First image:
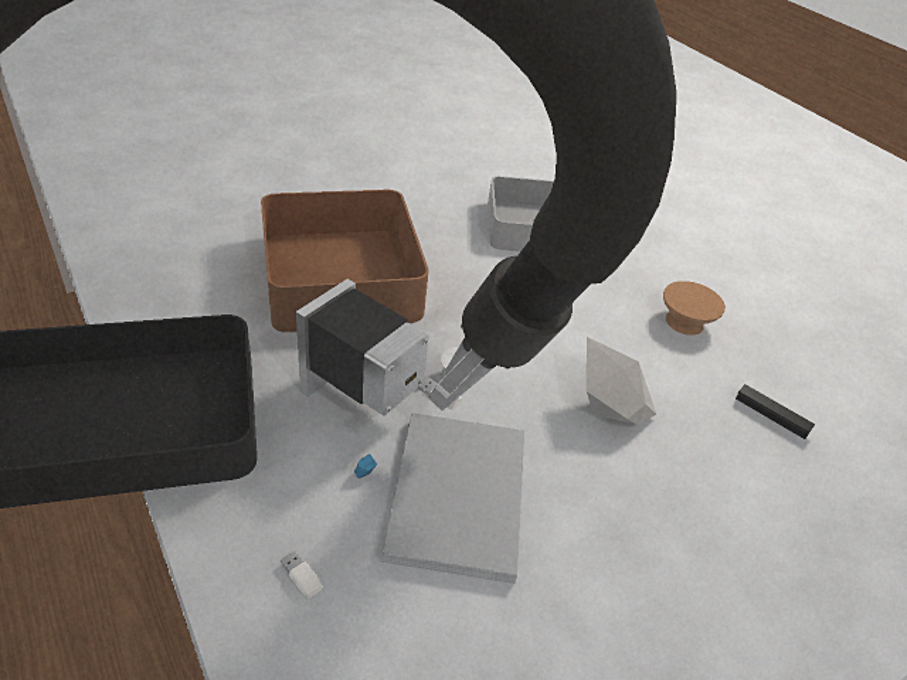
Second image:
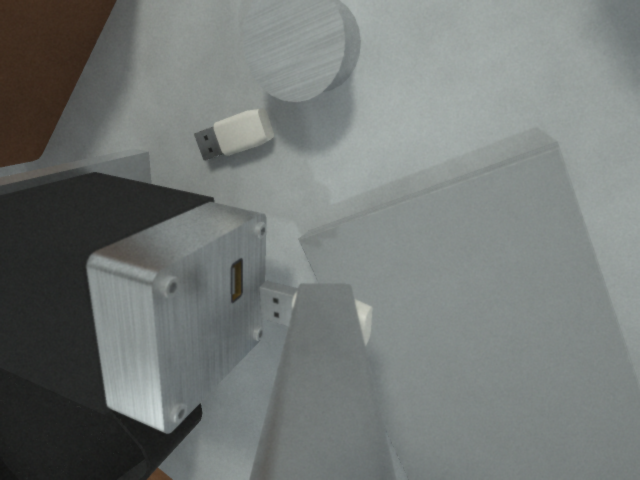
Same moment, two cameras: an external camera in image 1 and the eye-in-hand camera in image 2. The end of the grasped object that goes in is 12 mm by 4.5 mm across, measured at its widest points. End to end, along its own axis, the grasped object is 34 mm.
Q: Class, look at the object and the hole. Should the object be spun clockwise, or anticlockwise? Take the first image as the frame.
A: clockwise
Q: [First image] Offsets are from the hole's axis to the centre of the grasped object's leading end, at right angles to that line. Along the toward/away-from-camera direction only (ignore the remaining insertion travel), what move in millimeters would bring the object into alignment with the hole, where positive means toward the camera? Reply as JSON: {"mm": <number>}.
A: {"mm": -4.2}
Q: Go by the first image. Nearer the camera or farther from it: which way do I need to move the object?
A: Farther from it.
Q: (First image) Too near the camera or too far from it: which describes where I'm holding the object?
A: Too near the camera.
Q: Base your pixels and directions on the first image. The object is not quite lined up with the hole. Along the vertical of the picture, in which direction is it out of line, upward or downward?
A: Upward
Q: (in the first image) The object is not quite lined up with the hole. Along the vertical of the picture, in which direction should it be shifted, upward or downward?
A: Downward
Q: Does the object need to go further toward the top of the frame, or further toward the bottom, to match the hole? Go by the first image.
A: Further toward the bottom
